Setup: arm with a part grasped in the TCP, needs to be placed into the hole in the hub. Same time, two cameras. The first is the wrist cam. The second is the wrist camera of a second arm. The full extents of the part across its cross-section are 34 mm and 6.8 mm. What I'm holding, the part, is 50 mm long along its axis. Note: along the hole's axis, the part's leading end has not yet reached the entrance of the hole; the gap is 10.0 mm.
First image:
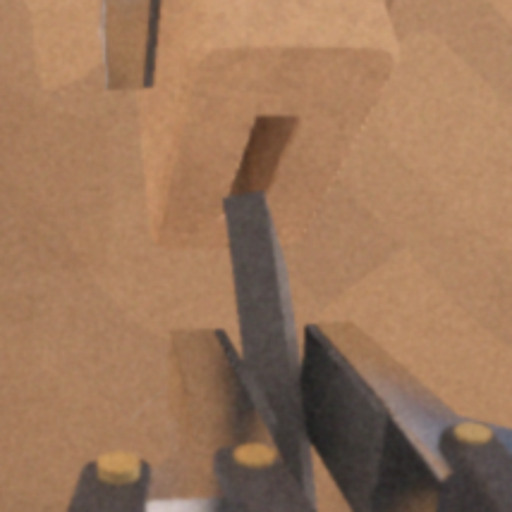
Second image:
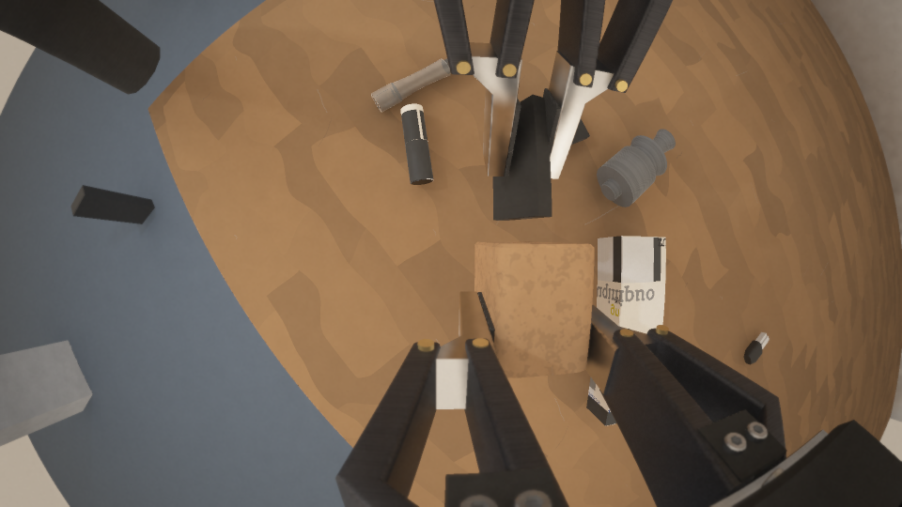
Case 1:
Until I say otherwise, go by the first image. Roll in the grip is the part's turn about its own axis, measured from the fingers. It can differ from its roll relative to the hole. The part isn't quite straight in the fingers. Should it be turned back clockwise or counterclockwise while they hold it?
It should be turned back clockwise, 20 degrees.
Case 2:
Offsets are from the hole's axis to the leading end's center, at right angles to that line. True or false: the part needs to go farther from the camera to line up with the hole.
False
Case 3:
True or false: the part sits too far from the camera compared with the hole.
True
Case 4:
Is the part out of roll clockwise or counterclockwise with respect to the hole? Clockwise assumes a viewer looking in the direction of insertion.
Counterclockwise
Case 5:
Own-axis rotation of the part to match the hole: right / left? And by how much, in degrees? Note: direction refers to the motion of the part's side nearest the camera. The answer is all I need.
Right, 20°
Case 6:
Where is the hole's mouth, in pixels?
(257, 171)
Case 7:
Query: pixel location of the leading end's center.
(258, 235)
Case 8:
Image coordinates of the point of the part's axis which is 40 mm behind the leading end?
(286, 459)
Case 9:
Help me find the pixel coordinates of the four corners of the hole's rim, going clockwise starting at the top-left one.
(257, 117), (299, 117), (256, 215), (221, 216)
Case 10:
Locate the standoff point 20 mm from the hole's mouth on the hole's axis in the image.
(273, 275)
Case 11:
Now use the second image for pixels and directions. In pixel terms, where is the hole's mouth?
(523, 242)
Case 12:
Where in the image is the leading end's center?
(520, 218)
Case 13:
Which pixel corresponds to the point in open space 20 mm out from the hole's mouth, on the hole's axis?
(522, 193)
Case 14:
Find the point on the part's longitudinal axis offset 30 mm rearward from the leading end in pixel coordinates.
(518, 150)
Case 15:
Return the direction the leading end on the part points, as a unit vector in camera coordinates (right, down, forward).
[0.00, 1.00, 0.03]
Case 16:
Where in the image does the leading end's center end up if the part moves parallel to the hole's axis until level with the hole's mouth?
(520, 242)
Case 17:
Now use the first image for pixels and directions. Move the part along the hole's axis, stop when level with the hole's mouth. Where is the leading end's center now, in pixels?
(250, 186)
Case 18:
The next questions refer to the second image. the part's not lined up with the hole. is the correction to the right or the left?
to the right
